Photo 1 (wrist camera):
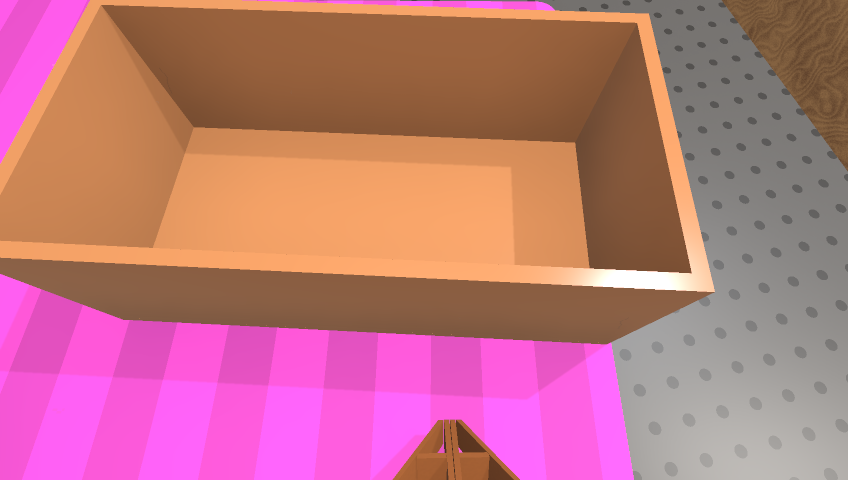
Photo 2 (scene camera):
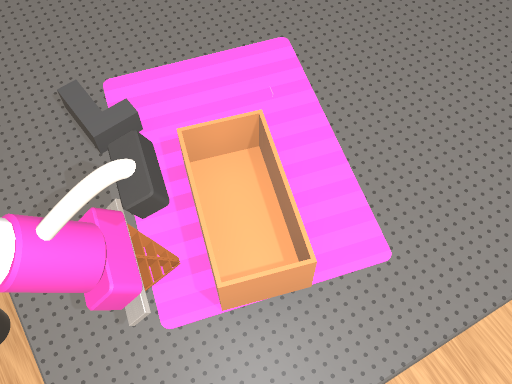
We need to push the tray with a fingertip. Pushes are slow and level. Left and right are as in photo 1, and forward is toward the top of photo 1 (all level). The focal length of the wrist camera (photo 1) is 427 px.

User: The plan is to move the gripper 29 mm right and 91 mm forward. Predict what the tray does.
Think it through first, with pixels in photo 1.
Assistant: The push goes from (449, 431) to (520, 167).
In photo 1, it goes mostly up.
The center of mass is at (366, 190). Projected to the push's height, it's at (370, 208).
The push's line passes right of the center of mass.
Pushing up, right of the center of mass, turns it counterclockwise.
Answer: It slides, and turns counterclockwise by about 35° (seen from above).

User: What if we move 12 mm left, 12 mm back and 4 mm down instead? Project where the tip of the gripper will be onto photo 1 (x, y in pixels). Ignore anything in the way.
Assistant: (407, 479)

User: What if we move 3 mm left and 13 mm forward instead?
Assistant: (437, 383)
